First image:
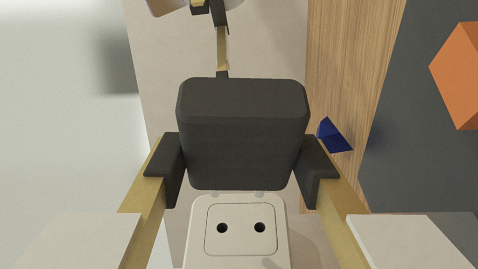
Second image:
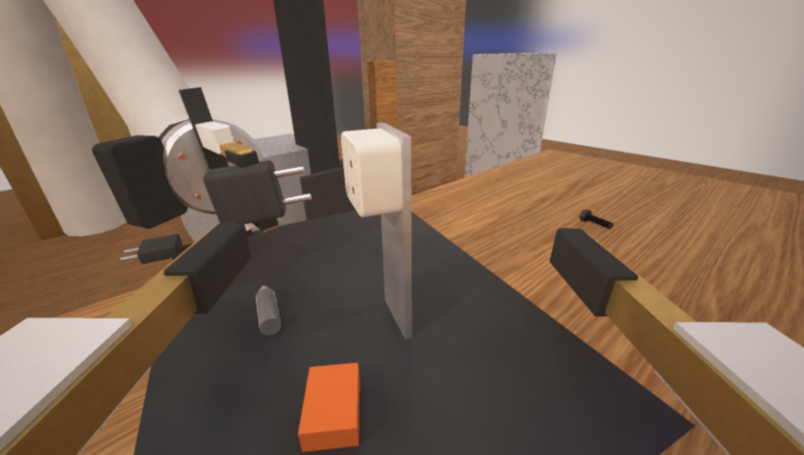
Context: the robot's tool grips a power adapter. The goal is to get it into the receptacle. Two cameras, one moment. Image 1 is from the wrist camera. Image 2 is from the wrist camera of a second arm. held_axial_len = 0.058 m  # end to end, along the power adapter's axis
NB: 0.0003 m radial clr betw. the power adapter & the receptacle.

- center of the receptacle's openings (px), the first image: x=240, y=227
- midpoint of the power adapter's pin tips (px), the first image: x=237, y=193
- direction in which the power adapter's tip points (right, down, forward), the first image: [-0.03, 0.62, 0.78]
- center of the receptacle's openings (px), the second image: x=352, y=177
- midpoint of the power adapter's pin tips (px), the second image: x=307, y=183
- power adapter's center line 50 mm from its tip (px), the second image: x=228, y=197
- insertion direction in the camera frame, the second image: [0.94, -0.17, 0.31]
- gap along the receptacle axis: 30.0 mm
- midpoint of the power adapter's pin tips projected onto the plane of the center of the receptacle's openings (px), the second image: x=352, y=177
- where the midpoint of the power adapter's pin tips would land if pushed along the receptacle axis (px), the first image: x=240, y=227
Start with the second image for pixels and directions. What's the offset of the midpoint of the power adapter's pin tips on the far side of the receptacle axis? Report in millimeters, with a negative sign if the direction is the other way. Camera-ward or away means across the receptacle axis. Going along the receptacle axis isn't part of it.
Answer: 0.0
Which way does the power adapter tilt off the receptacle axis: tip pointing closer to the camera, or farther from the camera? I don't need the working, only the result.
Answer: closer
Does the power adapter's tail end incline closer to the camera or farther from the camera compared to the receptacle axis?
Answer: farther
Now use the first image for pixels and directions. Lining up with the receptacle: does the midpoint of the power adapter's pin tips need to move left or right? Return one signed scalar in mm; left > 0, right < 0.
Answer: 0.0
